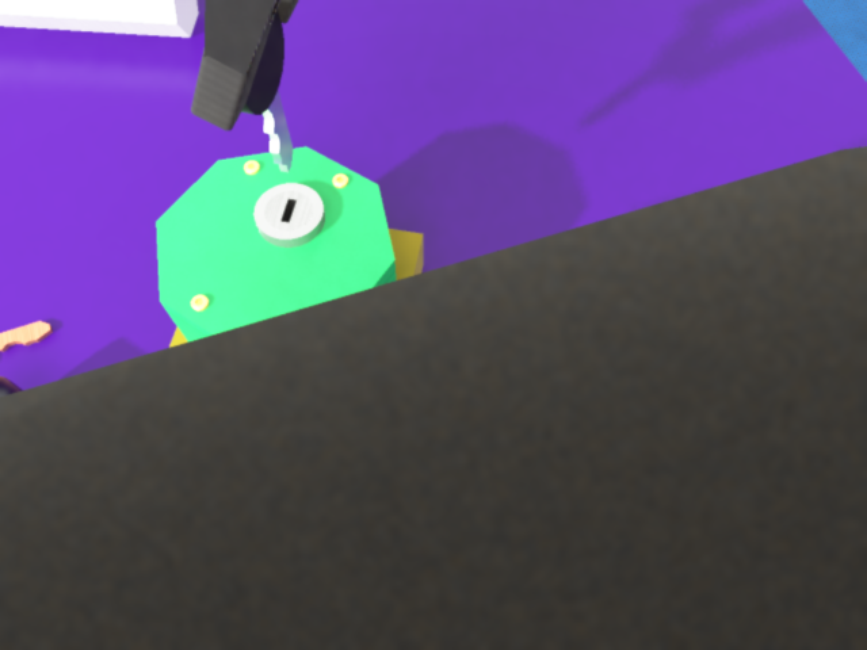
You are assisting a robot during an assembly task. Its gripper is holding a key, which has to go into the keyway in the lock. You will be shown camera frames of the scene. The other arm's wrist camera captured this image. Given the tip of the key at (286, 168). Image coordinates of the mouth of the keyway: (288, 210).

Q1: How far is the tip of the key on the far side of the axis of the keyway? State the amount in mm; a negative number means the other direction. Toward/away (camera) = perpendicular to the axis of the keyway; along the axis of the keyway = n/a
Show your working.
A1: Lower end at (286, 168), keyway at (288, 210)
Gap along the axis ≈ 18.7 mm
Pushed straight in, it lands at (298, 212)
Its miss has a component of 4.1 px towards the camera
Scale that way ≈ 2.9 px/mm
Offset = 4.1 / 2.9 = 1.4 mm
So: -1.4
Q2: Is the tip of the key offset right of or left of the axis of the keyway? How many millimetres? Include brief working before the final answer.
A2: Lower end at (286, 168), keyway at (288, 210)
Gap along the axis ≈ 18.7 mm
Pushed straight in, it lands at (298, 212)
Its miss has a component of 8.5 px right
Scale that way ≈ 3.64 px/mm
Offset = 8.5 / 3.64 = 2.3 mm
So: Right, 2.3 mm
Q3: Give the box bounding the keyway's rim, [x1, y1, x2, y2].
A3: [280, 198, 297, 223]
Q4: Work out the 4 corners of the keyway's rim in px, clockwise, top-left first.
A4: (288, 198), (297, 199), (289, 223), (280, 221)
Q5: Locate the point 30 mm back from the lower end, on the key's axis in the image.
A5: (261, 77)
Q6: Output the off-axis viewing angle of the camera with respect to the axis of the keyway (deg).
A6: 38°
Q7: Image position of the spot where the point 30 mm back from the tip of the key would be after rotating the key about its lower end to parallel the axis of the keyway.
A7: (261, 77)
